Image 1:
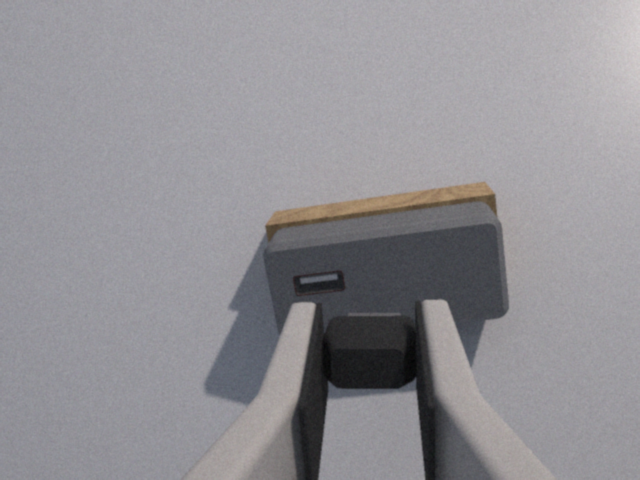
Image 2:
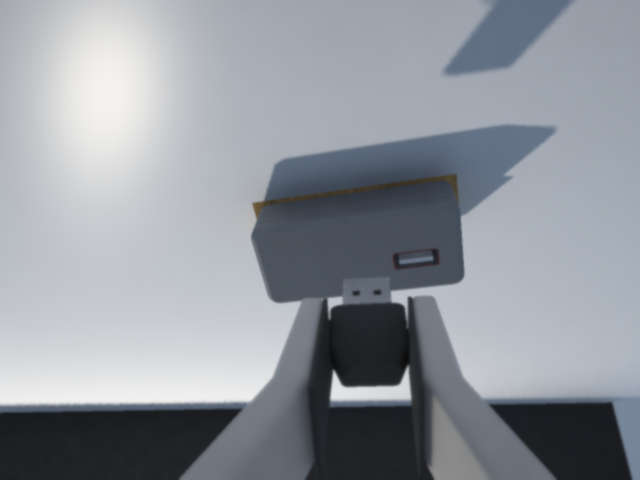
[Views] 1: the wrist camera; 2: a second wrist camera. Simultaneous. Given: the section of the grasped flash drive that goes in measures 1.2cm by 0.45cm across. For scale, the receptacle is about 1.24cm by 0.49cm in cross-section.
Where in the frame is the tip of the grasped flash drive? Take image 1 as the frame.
(374, 322)
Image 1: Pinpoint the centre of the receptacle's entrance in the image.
(319, 283)
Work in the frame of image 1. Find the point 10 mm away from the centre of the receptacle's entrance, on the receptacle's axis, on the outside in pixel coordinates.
(314, 297)
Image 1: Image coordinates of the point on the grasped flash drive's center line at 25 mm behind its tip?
(368, 360)
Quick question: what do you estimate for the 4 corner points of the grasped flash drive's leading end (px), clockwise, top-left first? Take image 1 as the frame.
(347, 312), (400, 312), (400, 331), (348, 331)
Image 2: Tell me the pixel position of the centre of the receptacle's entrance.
(416, 259)
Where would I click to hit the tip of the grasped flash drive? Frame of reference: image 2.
(366, 283)
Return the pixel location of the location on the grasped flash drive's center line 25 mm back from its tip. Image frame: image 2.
(369, 360)
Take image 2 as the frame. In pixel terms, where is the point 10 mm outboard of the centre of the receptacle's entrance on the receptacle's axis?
(419, 278)
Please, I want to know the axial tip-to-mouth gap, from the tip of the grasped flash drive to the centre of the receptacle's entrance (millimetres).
16.7 mm
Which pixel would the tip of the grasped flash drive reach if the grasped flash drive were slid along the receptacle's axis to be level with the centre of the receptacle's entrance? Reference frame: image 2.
(366, 250)
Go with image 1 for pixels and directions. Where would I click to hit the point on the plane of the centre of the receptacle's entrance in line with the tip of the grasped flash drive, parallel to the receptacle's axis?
(374, 295)
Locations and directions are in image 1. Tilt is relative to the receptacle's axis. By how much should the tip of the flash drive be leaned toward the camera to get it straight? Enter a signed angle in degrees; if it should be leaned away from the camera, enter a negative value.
7°
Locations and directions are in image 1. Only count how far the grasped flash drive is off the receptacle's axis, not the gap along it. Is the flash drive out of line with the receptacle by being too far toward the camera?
No
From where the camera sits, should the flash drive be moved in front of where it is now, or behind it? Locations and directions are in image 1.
in front
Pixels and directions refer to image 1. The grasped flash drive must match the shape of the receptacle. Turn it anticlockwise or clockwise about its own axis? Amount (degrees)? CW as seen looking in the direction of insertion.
anticlockwise, 6 degrees
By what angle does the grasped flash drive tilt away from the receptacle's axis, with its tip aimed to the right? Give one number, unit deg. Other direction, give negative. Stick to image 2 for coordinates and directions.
-1
